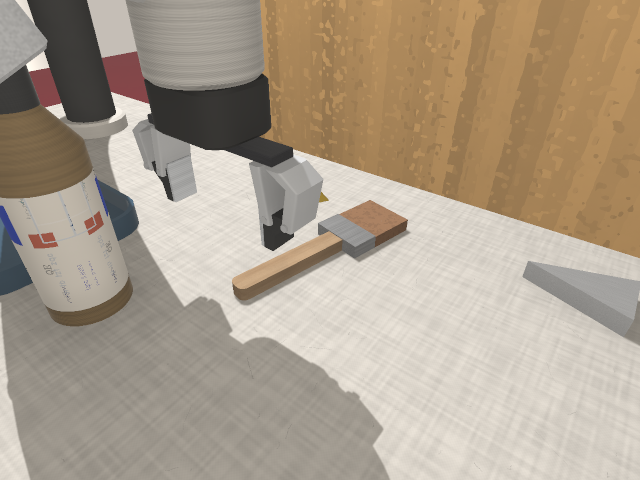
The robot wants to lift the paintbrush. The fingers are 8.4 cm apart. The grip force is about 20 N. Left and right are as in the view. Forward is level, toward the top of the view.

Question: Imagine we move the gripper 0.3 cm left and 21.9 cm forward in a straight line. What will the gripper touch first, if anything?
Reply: Nothing
